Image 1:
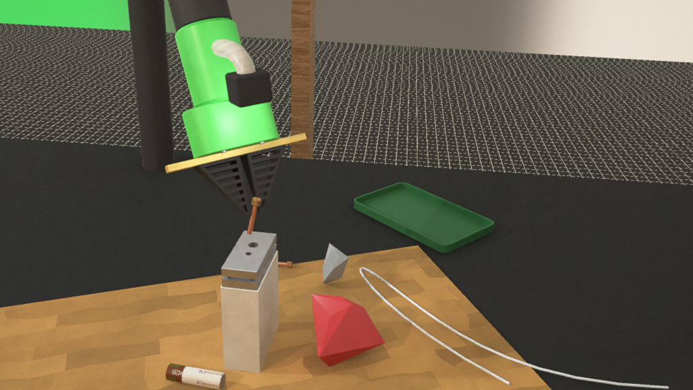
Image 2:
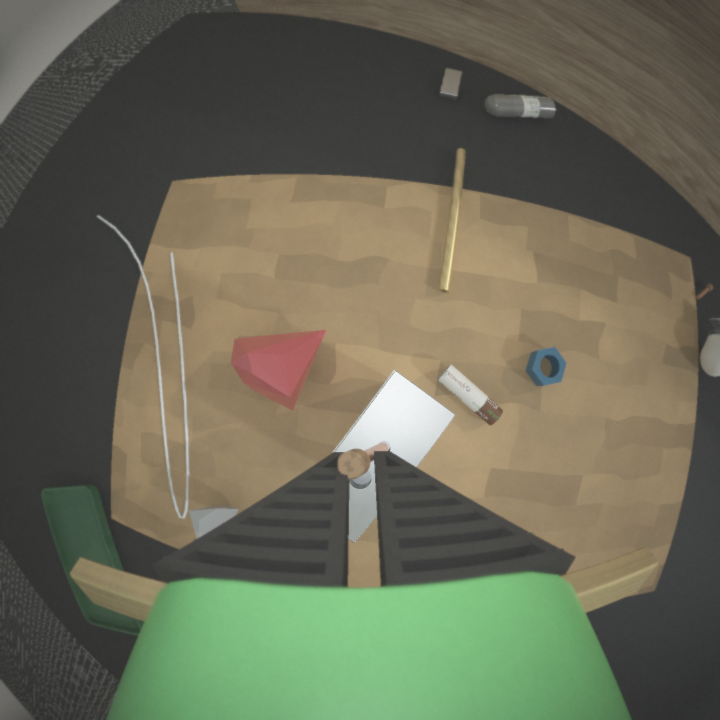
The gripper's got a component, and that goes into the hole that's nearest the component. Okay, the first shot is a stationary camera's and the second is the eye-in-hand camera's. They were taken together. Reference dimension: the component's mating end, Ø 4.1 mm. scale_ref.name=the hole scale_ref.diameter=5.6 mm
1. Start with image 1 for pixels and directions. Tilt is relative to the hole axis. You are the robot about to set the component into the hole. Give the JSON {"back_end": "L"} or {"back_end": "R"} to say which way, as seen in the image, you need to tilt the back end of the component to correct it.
{"back_end": "L"}

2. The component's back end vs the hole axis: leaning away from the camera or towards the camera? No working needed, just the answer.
away

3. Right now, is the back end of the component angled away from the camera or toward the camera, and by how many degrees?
Away from the camera, 5 degrees

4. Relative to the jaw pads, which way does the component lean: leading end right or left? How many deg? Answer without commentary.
18° left

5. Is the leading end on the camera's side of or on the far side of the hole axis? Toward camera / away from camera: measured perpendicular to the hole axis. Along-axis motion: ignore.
camera's side
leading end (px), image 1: [249, 233]
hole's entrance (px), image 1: [248, 253]
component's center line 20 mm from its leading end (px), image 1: [254, 212]
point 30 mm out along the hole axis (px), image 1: [247, 223]
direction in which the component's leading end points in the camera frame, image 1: [-0.24, 0.92, 0.30]
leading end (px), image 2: [382, 448]
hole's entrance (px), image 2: [383, 447]
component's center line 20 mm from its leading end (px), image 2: [365, 457]
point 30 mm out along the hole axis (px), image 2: [382, 460]
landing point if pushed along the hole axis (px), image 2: [383, 440]
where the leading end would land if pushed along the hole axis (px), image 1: [249, 255]

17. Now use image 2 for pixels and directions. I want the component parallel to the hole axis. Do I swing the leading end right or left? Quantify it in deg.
14° left

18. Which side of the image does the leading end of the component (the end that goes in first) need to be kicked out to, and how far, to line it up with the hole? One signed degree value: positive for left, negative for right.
14°
